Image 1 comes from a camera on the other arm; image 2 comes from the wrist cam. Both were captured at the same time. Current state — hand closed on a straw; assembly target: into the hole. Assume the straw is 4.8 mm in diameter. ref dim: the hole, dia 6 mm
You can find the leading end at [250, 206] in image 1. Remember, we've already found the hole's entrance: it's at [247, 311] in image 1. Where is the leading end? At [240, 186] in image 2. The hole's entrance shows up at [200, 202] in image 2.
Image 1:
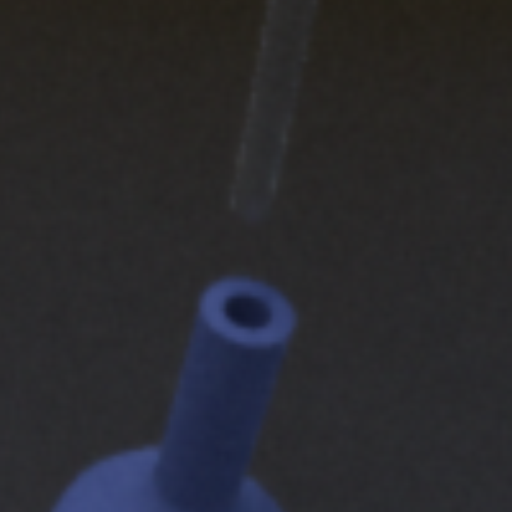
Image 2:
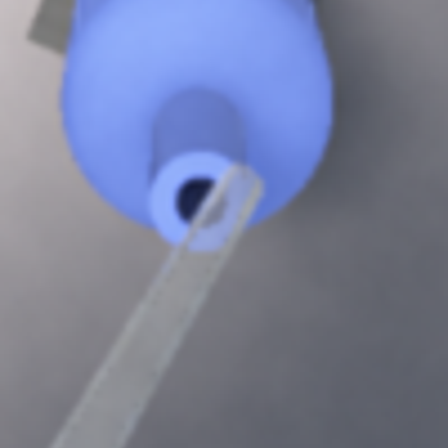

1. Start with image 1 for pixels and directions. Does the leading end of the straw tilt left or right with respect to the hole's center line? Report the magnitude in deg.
3° right
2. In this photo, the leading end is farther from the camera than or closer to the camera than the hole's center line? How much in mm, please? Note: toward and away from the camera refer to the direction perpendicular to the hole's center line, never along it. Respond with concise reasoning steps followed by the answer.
Image 1: leading end at [250, 206], hole at [247, 311]
Image 2: leading end at [240, 186], hole at [200, 202]
Let g be the gap along the axis, d the offset away from image 1's camera, and s the offset to the right in image 1
s ≈ -3.2 mm
In image 1 it looks 12.0 mm out along the axis: 0.74 g + 0.67 d + 0.01 s = 12.0
In image 2 it looks 4.3 mm across the axis (right is positive): 0.95 d + 0.3 s = 4.3
Solving: g = 11.2 mm, d = 5.5 mm
Answer: 5.5 mm farther
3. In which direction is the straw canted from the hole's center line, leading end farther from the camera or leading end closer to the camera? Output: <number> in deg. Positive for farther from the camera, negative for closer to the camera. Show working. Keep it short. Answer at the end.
Leading end at [250, 206]
30 mm back along its center line: [287, 27]
If it were straight, that would be at [309, 0]
The difference has a component of 28.1 px closer to the camera
At about 5.1 px/mm, that's 28.1 / 5.1 = 5.5 mm
Its back end leans asin(5.5 / 30) = 11° that way, so its leading end points farther from the camera
Answer: +11
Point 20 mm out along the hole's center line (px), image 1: [285, 185]
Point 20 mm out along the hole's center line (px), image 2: [203, 254]
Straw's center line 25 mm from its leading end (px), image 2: [198, 257]
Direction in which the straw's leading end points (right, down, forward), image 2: [0.15, -0.45, 0.88]
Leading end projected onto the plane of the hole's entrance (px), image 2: [238, 159]
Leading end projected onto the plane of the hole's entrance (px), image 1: [231, 274]
